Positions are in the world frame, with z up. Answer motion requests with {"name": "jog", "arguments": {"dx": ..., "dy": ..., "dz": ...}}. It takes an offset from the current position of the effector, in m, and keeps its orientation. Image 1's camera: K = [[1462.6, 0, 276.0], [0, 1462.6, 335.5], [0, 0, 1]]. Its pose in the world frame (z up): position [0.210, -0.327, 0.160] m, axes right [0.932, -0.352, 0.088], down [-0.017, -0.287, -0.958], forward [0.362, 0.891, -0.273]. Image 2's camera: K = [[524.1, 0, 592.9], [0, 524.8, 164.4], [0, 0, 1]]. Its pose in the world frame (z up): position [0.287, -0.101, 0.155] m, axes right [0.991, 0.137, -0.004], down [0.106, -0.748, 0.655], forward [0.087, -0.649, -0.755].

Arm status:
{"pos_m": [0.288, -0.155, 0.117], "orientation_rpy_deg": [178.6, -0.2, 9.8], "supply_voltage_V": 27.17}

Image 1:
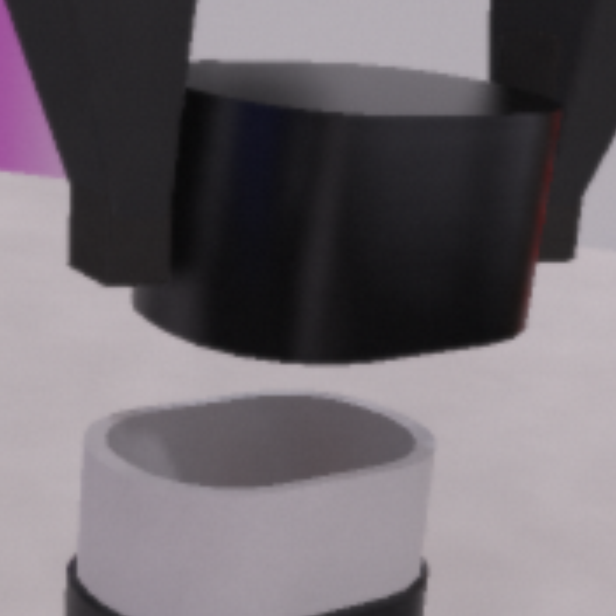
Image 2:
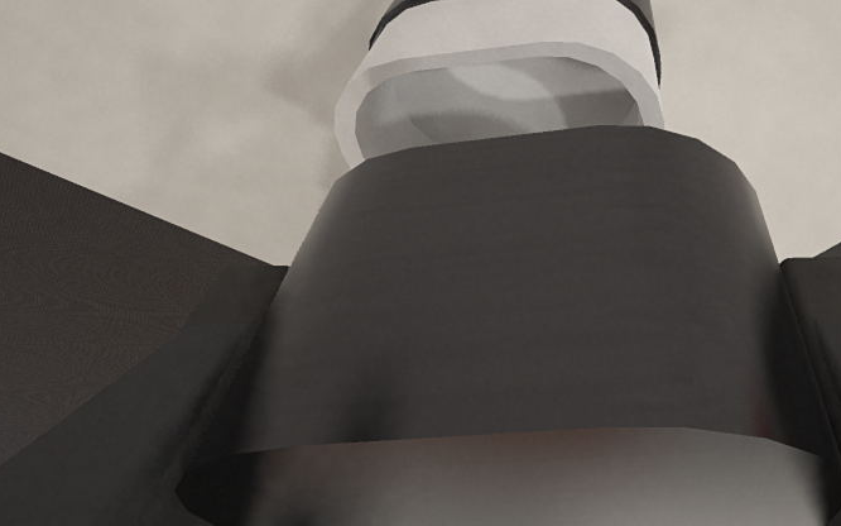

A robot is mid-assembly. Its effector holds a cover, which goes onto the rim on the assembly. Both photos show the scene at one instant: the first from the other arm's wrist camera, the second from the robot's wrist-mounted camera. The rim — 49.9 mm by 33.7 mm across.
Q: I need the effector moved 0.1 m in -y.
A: {"name": "jog", "arguments": {"dx": 0.000, "dy": -0.100, "dz": 0.000}}

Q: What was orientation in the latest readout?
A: [178.6, -0.2, 9.8]
